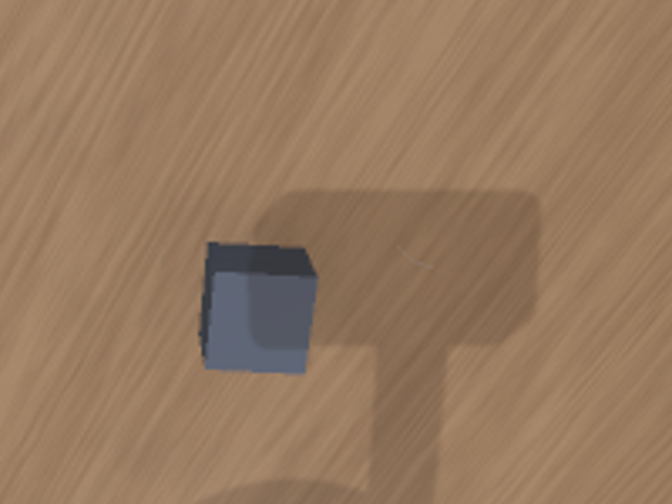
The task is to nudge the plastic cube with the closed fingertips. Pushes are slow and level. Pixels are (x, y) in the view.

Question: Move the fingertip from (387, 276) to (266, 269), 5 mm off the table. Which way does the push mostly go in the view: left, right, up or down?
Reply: left

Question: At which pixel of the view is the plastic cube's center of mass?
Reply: (255, 307)

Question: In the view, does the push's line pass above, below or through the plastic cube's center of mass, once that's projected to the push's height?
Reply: Above it

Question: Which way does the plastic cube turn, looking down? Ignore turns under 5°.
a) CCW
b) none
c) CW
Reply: a
